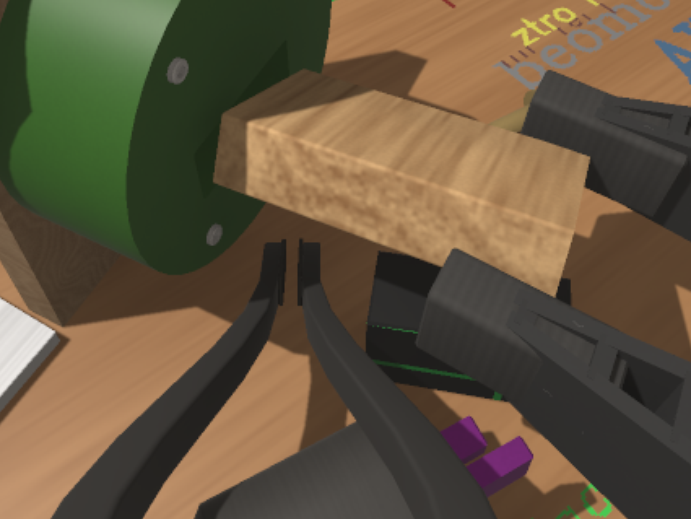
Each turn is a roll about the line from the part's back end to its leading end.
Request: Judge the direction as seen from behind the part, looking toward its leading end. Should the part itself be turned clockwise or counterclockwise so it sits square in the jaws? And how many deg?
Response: 27 deg counterclockwise
